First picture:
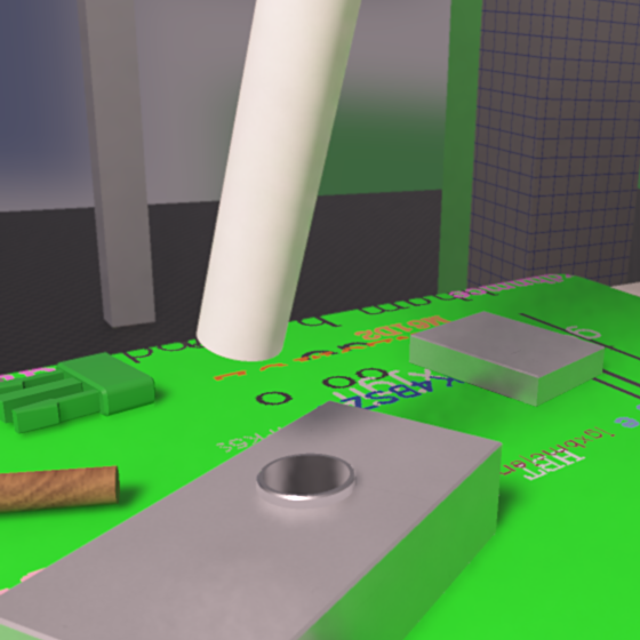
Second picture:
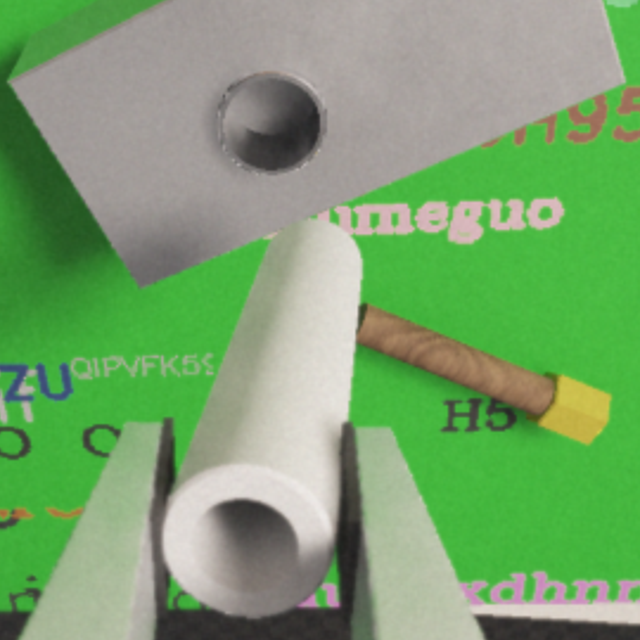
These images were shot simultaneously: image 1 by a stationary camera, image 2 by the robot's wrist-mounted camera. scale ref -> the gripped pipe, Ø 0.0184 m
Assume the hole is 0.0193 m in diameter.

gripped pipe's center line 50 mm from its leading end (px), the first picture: (283, 126)
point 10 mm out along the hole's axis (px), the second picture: (271, 146)
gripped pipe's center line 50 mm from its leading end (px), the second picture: (288, 365)
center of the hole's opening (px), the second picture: (272, 125)

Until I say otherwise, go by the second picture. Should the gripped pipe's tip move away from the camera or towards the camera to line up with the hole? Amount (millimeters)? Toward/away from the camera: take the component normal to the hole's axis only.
towards, 15.5 mm

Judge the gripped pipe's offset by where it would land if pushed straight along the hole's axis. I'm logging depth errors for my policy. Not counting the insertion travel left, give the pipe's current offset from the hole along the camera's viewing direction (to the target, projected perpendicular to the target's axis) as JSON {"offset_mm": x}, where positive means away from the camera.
{"offset_mm": 15.5}
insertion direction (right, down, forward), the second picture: [0.04, -0.62, 0.78]

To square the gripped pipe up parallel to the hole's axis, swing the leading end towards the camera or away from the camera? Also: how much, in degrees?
towards, 14 deg

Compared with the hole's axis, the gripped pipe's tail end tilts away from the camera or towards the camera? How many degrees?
towards, 14 deg
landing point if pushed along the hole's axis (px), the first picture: (244, 457)
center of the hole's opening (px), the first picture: (306, 474)
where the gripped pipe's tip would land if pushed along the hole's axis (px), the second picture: (308, 195)
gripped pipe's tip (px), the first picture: (240, 339)

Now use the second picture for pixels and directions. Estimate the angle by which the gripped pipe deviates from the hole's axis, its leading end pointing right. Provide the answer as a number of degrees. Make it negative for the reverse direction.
5

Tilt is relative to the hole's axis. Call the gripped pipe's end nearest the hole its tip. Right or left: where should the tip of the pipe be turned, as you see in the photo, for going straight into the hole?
left

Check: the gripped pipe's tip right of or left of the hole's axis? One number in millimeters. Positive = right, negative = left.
7.1

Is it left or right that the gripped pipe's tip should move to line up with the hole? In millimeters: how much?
left, 7.1 mm
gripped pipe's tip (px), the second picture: (312, 267)
